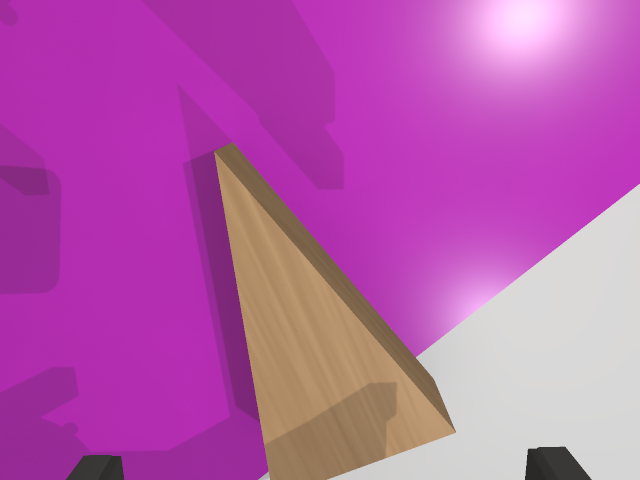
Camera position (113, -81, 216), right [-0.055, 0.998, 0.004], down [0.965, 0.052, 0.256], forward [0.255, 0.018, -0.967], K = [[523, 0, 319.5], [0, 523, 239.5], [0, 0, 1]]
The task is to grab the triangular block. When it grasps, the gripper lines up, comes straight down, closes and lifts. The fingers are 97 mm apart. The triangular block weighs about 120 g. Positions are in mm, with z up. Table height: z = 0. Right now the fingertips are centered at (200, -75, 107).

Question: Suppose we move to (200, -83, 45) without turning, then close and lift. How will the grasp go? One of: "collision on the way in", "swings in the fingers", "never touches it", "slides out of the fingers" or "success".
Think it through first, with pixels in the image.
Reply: Open fingertips: (163, 353) and (434, 348)
Their height above the table: 45 mm
Way in: clear.
Between the pads: nothing. They close 5 mm short of it.
Answer: never touches it

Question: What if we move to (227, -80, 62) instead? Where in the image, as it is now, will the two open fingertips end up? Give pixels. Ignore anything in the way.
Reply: (161, 450) and (447, 445)

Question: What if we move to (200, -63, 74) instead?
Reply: (201, 402) and (519, 396)

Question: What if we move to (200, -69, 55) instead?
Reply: (197, 370) and (482, 365)
